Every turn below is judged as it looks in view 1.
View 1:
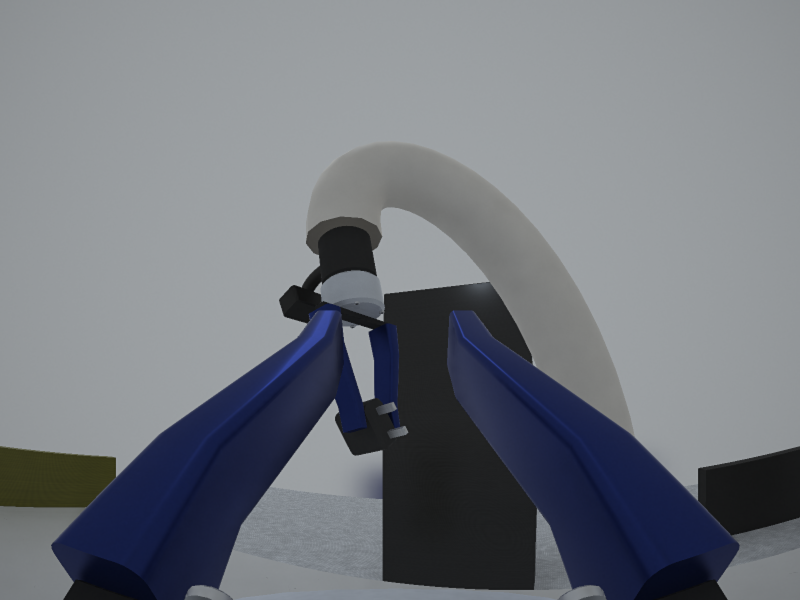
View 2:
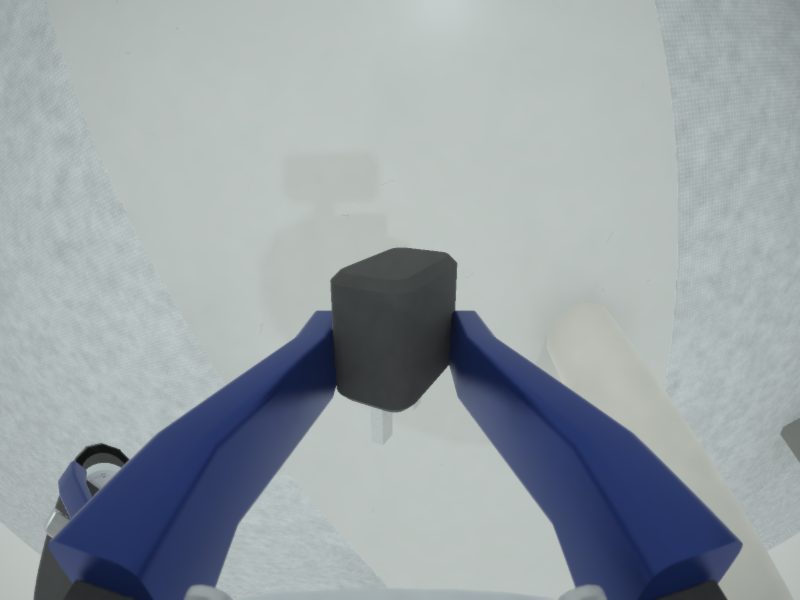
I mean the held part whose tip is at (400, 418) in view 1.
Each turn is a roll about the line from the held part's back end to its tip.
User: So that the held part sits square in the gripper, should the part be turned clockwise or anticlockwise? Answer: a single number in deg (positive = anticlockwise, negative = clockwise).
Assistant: -28

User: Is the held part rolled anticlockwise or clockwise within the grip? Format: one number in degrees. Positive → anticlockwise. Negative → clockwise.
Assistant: +28
